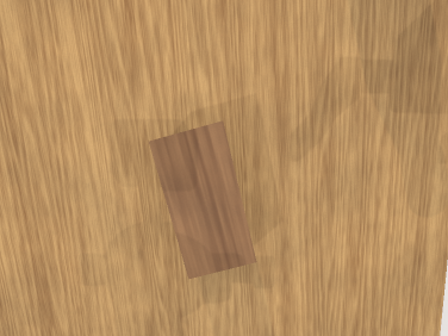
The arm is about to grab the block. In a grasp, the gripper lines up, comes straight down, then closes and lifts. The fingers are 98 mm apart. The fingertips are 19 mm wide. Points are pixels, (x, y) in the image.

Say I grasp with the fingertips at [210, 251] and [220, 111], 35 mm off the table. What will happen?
A finger hits the block on the way in.
